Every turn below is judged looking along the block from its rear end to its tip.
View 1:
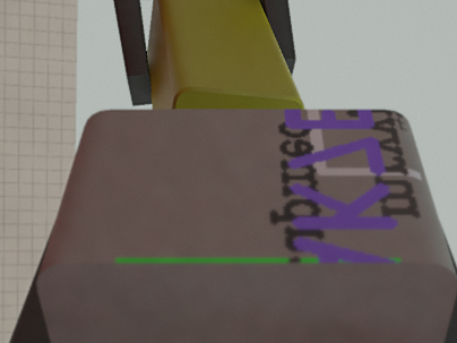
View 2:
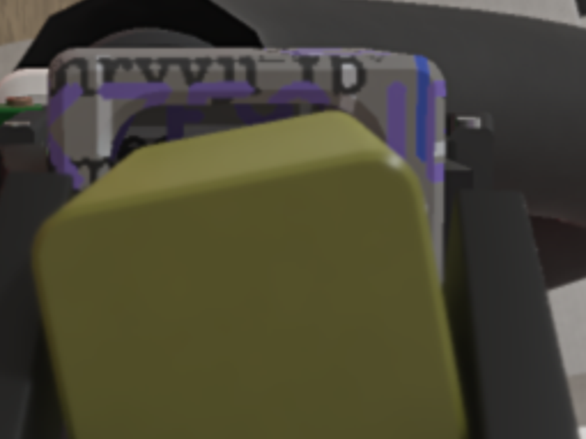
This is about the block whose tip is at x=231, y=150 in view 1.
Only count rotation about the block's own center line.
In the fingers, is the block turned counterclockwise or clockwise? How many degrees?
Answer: counterclockwise, 13.2°
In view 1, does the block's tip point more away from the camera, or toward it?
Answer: toward
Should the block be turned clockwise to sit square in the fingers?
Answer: yes
